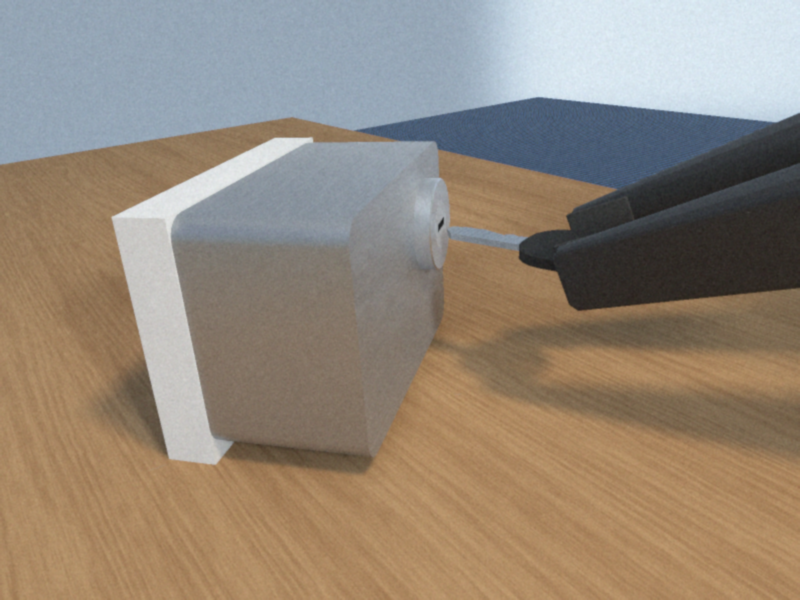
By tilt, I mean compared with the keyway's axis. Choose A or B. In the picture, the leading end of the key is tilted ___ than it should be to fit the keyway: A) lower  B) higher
B
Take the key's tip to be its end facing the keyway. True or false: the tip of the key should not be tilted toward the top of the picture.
True
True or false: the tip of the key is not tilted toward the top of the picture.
False
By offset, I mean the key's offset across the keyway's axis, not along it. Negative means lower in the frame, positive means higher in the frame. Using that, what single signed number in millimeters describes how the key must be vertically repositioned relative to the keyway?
+1.8 mm
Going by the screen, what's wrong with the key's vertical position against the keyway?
It's low
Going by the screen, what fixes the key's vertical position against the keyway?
Bring it higher
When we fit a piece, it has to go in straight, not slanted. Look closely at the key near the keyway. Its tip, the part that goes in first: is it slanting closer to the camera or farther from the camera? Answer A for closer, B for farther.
B
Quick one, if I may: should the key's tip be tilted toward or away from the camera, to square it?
Toward
